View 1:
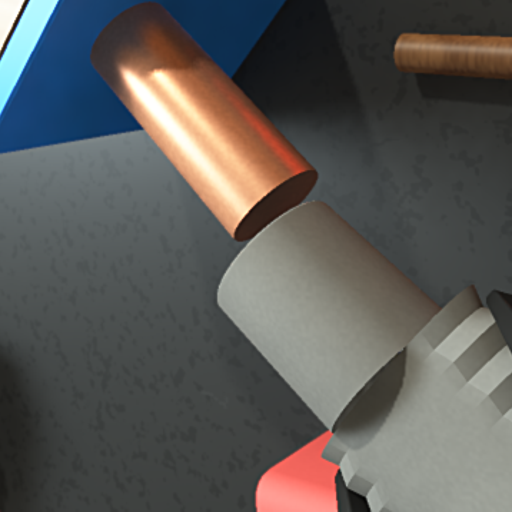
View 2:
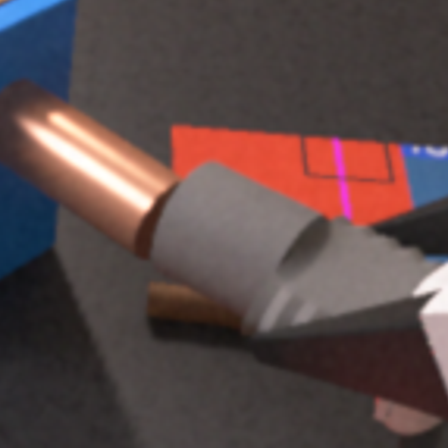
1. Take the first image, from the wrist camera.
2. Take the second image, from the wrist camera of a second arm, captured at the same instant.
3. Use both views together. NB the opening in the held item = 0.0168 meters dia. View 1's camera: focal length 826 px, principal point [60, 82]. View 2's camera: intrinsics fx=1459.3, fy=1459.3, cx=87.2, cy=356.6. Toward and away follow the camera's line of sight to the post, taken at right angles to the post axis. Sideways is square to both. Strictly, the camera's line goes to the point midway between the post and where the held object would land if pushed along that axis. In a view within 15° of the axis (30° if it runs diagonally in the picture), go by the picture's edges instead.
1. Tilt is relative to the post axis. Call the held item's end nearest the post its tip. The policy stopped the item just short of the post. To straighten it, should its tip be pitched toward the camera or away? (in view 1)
Its tip should be pitched toward the camera.
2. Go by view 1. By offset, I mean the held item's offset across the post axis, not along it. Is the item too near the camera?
Yes
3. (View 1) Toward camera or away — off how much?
3.8 mm toward the camera.
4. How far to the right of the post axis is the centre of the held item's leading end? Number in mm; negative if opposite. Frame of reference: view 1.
-5.2
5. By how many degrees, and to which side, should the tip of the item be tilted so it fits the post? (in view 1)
4.8° to the right
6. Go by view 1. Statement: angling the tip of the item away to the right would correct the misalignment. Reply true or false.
true
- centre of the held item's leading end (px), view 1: [272, 255]
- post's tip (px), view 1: [276, 206]
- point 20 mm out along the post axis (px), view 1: [369, 312]
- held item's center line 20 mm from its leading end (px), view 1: [378, 362]
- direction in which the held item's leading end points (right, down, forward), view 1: [-0.55, -0.59, 0.60]
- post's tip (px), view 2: [164, 220]
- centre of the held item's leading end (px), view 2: [187, 217]
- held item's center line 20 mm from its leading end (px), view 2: [284, 267]
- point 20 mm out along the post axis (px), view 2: [249, 277]
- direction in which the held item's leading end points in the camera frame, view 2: [-0.80, -0.46, 0.39]
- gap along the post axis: 6.3 mm
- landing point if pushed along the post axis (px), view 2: [161, 199]
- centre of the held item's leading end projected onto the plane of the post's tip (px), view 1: [245, 222]
